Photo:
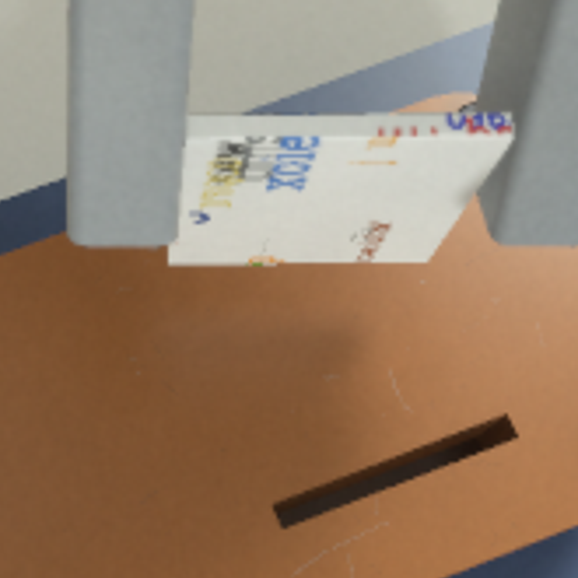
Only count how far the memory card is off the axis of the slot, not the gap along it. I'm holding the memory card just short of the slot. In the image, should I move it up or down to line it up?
down

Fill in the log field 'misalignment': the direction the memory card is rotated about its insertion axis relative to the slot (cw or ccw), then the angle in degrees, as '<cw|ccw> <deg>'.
cw 21

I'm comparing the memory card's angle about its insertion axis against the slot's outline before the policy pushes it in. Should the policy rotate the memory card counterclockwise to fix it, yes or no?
Yes.

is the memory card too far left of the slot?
yes
